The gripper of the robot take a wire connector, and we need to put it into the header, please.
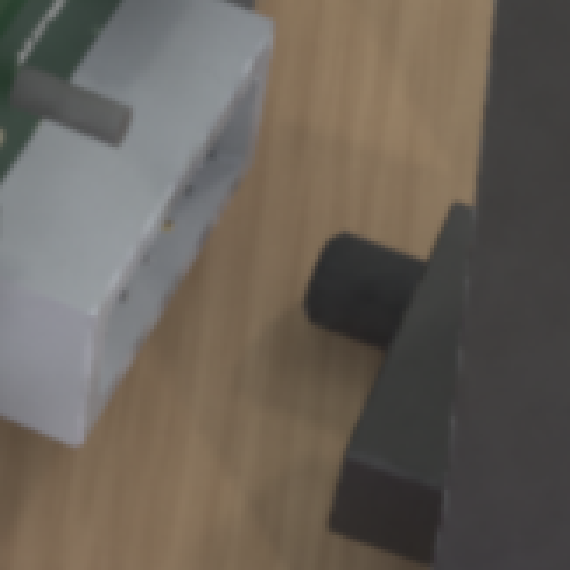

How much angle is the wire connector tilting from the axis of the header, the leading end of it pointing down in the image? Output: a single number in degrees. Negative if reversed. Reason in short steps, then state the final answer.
Leading end at (389, 363)
10 mm back along its center line: (510, 403)
If it were straight, that would be at (507, 411)
The difference has a component of 8.1 px up in the image
At about 12.93 px/mm, that's 8.1 / 12.93 = 0.6 mm
Its rear end leans asin(0.6 / 10) = 3° that way, so its leading end points down in the image
So: 3
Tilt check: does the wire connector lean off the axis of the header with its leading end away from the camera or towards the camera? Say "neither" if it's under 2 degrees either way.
towards
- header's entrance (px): (179, 234)
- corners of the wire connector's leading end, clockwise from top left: (455, 194), (431, 283), (323, 535), (343, 450)
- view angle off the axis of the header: 78 degrees
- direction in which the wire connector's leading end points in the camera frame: [-0.92, -0.34, 0.17]
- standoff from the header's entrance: 20.0 mm
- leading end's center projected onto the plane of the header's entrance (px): (160, 269)
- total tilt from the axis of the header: 5 degrees
